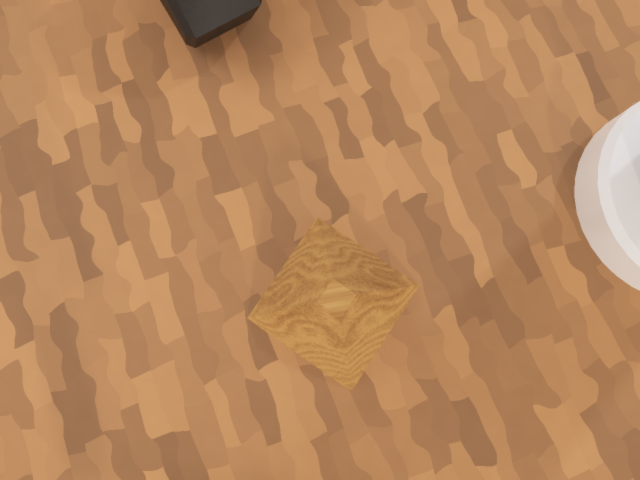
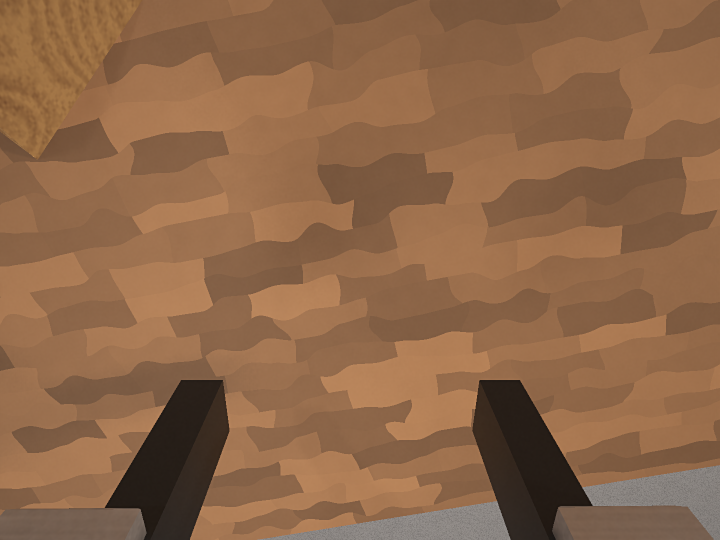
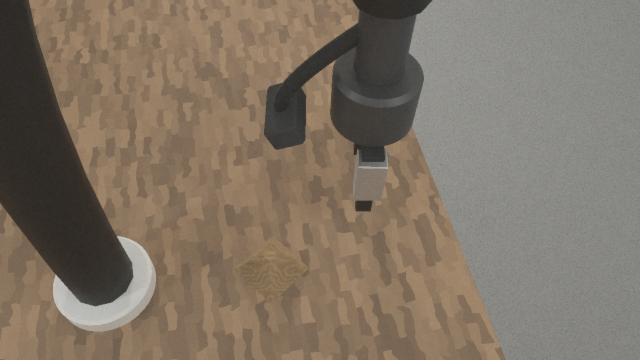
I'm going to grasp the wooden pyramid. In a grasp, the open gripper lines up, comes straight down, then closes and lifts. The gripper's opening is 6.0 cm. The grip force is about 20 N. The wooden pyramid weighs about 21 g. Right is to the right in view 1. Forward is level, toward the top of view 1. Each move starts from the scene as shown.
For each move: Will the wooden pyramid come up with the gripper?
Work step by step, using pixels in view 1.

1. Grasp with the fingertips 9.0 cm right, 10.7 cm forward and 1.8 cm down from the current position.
Open fingertips: (360, 204) and (387, 357)
Their height above the table: 1.7 cm
Way in: clear.
The fingers overlap it by 1.2 cm from their tips.
They meet a corner or a slope.
That's too steep for friction to hold.
Answer: No

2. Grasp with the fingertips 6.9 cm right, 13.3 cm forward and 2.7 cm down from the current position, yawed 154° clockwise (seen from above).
Open fingertips: (279, 161) and (361, 276)
Their height above the table: 0.8 cm
Way in: a finger hits the wooden pyramid at (357, 294).
Answer: No
